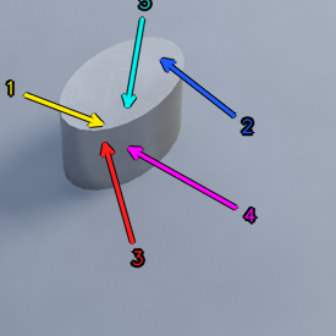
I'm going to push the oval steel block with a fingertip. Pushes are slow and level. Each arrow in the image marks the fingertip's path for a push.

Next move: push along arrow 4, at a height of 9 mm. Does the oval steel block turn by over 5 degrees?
Yes
